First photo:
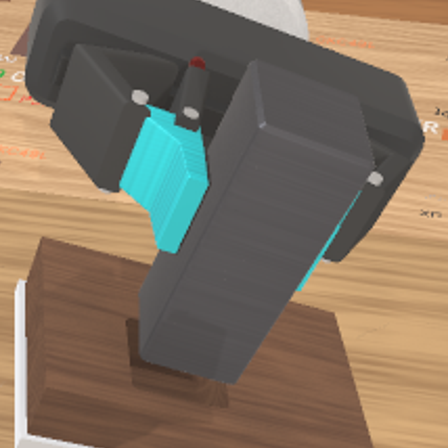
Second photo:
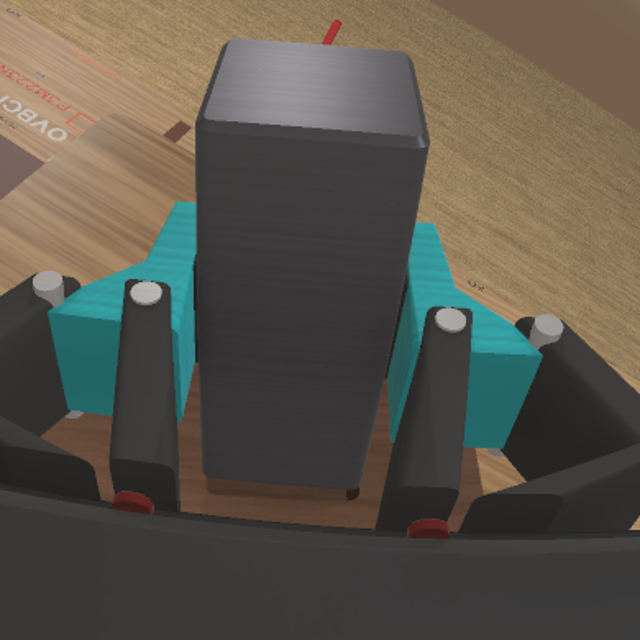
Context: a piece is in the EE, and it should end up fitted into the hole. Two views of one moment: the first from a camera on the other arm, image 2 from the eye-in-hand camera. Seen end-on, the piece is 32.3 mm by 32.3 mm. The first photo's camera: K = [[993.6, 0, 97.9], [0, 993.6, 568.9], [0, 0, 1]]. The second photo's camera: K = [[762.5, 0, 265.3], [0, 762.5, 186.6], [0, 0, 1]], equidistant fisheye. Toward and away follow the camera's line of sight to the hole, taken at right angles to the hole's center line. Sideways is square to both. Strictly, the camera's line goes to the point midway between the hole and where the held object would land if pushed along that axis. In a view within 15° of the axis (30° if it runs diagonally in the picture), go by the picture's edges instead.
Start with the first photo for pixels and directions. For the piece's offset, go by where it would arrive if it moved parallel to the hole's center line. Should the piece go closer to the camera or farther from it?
Closer
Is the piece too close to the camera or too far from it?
Too far
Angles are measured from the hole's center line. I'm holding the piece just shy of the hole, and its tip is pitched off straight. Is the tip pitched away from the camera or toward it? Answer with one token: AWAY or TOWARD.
AWAY
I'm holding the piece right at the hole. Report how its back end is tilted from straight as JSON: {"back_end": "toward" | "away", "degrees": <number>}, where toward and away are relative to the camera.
{"back_end": "toward", "degrees": 2}
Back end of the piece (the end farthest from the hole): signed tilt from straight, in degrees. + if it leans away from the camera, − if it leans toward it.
-2°
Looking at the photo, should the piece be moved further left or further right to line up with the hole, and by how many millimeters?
Further right, 1.1 mm
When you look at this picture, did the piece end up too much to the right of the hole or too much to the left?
left
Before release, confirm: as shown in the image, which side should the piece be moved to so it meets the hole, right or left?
Right
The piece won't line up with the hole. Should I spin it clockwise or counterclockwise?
Spin it 3° counterclockwise.
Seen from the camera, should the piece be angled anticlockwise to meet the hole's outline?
Yes
